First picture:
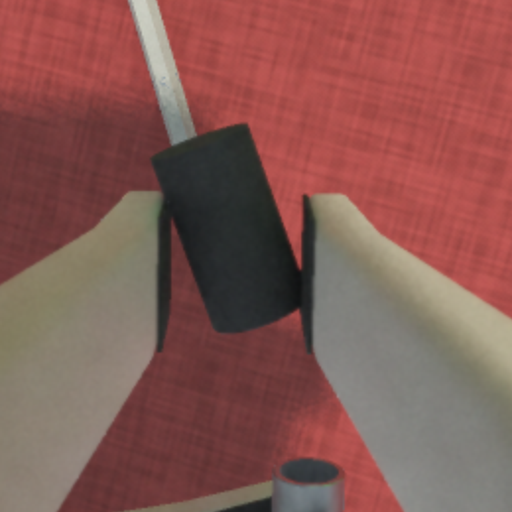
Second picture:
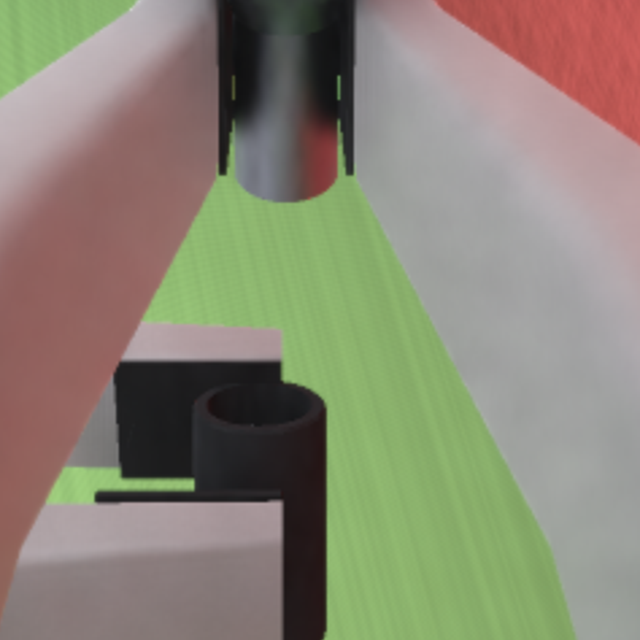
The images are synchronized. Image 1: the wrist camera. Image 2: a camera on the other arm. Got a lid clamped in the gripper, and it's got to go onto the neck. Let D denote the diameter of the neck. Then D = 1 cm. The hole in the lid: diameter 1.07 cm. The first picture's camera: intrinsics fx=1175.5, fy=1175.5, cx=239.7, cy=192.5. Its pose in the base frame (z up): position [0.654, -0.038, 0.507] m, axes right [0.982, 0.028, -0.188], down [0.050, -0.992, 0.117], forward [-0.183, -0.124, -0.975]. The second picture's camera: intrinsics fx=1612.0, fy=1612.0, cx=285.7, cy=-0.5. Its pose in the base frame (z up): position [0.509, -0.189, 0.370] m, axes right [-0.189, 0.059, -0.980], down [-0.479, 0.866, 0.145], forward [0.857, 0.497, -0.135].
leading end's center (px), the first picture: [261, 313]
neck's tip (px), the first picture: [309, 470]
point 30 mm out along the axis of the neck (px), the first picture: [315, 260]
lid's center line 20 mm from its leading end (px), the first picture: [210, 172]
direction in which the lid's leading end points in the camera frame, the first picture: [0.33, 0.93, 0.17]
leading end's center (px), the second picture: [259, 404]
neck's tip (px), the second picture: [286, 173]
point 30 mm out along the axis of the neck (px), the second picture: [286, 404]
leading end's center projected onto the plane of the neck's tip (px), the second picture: [257, 217]
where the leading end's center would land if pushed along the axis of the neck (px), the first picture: [258, 478]

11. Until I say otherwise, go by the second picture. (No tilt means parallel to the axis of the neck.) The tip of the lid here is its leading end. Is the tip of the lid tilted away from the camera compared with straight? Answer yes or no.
yes

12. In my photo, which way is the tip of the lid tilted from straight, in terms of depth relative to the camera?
Away from the camera

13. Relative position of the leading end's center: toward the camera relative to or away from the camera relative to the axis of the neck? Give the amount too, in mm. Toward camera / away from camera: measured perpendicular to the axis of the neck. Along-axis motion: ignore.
toward, 7 mm

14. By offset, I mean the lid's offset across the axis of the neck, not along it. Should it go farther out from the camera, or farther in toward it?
Farther out from the camera, 7 mm.
